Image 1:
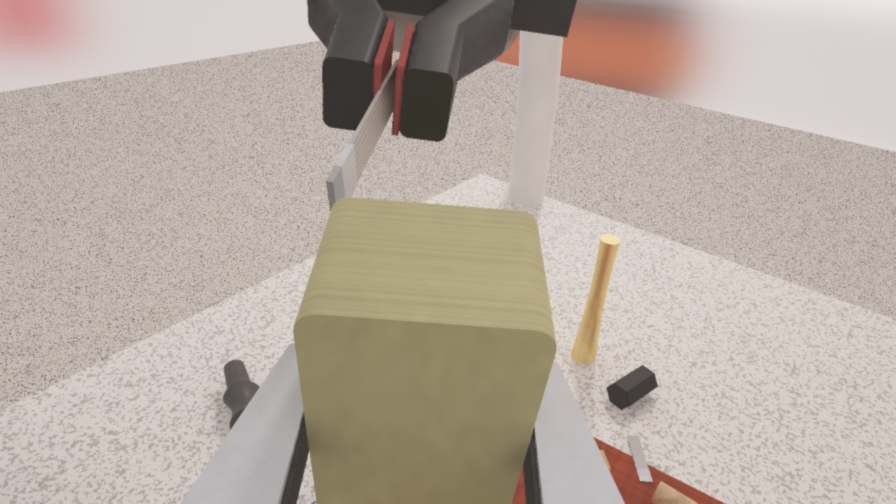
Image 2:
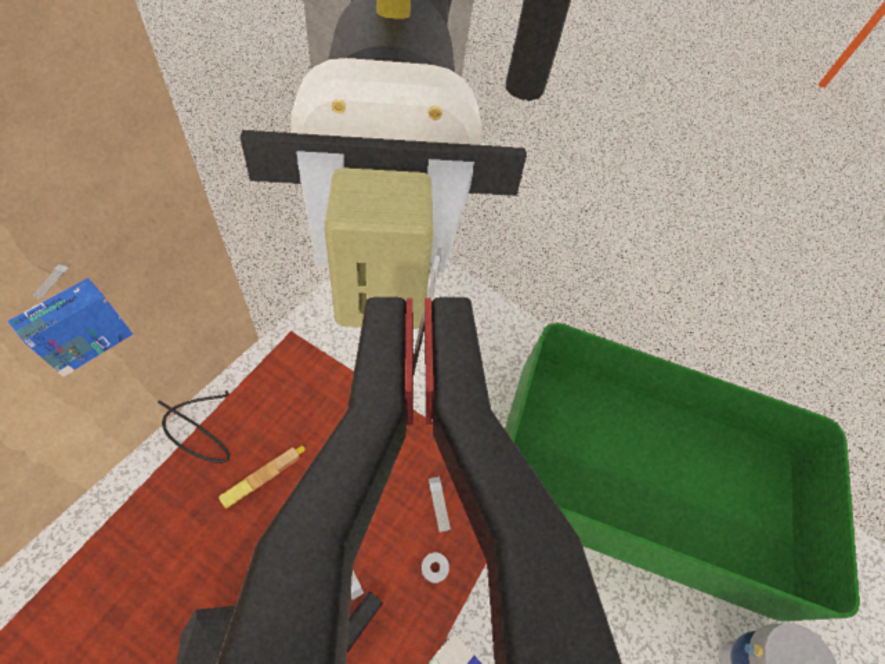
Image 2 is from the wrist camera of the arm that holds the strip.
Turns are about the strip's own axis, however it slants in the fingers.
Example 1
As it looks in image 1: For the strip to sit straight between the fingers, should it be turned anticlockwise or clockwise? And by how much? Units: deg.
clockwise, 5°
